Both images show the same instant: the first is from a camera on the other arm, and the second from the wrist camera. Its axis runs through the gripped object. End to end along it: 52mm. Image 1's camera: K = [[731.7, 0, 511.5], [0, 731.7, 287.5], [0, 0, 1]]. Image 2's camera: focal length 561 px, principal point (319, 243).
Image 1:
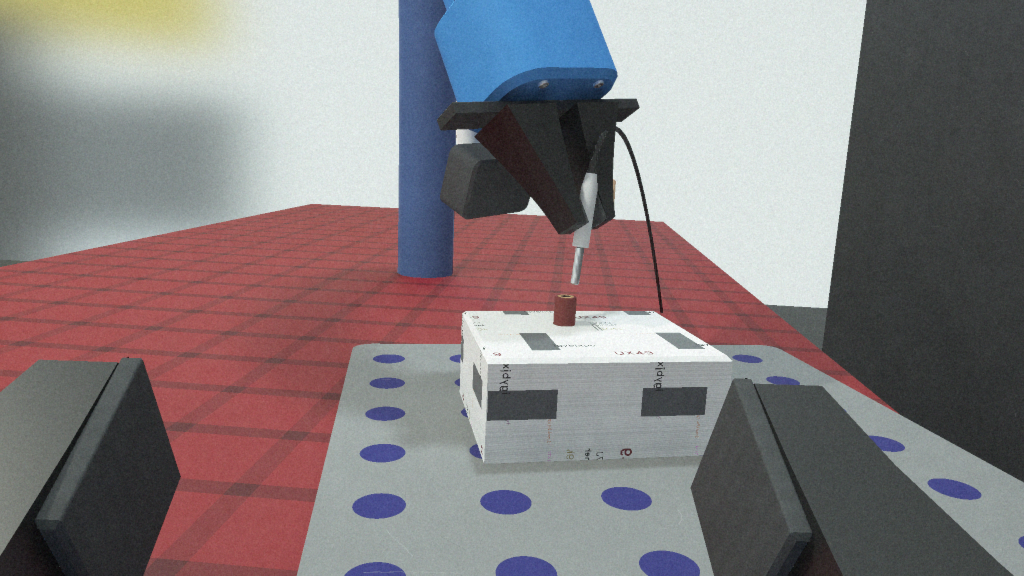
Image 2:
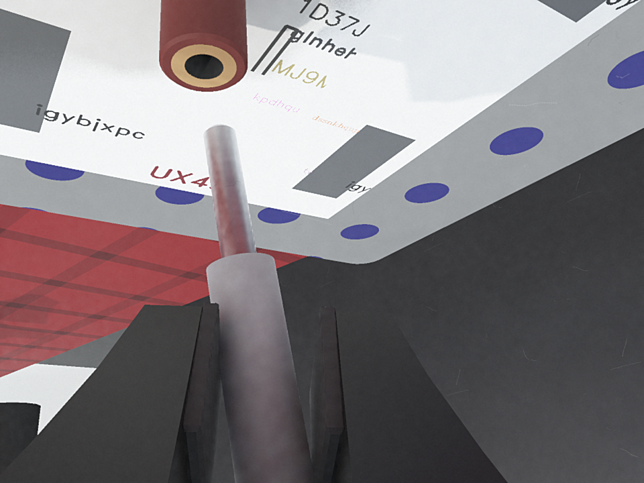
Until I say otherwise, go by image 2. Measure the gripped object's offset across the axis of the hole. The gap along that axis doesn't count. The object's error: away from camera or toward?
Away from the camera.
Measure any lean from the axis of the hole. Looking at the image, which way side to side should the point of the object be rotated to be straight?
Right
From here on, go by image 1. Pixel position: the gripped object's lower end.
(574, 284)
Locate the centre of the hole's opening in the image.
(565, 296)
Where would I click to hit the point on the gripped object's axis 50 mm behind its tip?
(590, 178)
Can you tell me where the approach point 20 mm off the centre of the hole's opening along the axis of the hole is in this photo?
(568, 254)
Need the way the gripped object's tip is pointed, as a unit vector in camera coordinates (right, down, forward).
[-0.14, 0.98, 0.11]
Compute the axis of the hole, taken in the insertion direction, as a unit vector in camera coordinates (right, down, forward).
[-0.04, 0.98, 0.19]
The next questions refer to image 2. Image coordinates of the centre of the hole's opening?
(204, 66)
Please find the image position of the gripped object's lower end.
(218, 130)
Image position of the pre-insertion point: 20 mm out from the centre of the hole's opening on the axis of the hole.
(204, 217)
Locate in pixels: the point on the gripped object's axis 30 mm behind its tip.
(257, 372)
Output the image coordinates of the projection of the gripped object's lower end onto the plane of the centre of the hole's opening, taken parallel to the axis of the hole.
(218, 88)
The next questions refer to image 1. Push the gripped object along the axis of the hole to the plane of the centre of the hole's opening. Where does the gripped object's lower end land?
(573, 297)
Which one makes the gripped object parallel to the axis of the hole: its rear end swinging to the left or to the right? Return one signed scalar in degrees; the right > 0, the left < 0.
-5.2
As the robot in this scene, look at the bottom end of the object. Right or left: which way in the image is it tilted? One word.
left
